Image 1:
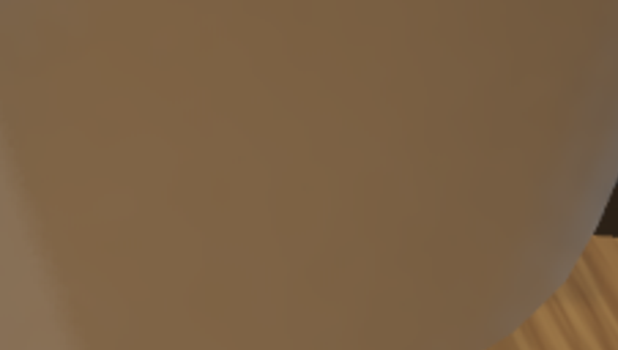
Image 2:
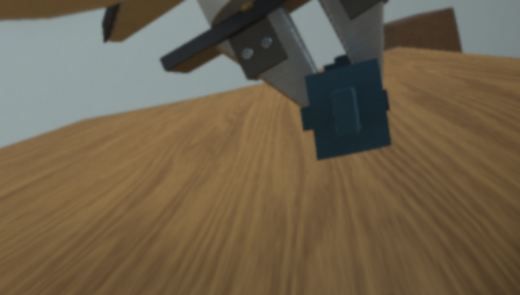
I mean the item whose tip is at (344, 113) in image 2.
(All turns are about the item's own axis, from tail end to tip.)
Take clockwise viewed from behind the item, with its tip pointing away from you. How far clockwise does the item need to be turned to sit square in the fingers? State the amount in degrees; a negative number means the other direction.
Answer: 16
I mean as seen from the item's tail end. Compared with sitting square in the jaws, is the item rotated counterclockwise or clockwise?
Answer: Counterclockwise
